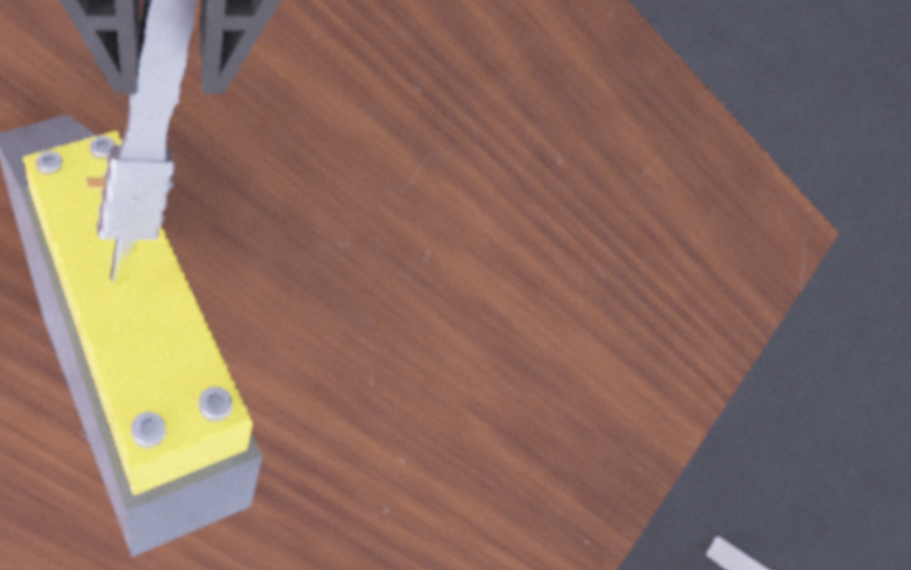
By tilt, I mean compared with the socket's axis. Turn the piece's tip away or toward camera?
away
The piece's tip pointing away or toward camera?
toward
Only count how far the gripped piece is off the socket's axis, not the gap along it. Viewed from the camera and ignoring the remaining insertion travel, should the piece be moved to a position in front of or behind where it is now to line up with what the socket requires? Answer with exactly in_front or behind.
behind
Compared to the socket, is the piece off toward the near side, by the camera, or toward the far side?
Toward the near side, 9 mm.
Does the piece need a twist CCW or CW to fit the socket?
It needs a 14° twist CCW.
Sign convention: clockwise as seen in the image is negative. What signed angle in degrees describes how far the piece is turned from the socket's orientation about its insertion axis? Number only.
-14
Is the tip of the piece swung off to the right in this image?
No.
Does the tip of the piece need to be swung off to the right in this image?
Yes.
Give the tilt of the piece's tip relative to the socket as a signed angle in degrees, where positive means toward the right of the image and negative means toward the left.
-11°
